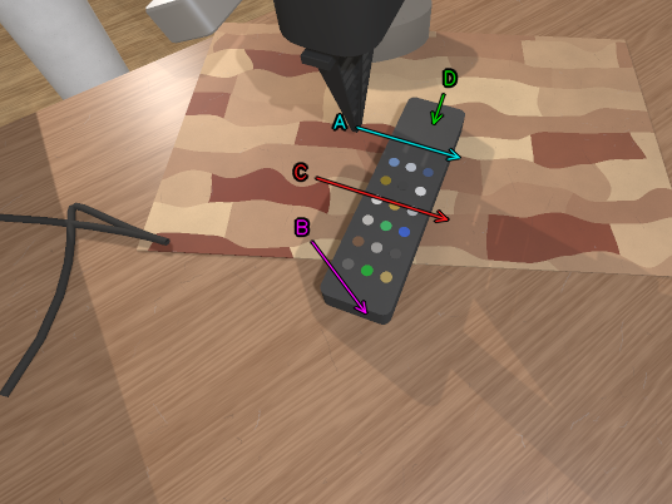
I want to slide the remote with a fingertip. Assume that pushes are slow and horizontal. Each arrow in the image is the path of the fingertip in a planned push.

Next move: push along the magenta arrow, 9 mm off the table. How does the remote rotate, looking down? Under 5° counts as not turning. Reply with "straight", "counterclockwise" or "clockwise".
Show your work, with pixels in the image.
The push goes from (312, 241) to (365, 312).
In the image, it goes mostly down.
The center of mass is at (400, 198).
The push's line passes left of the center of mass.
Pushing down, left of the center of mass, turns it counterclockwise.
Answer: counterclockwise
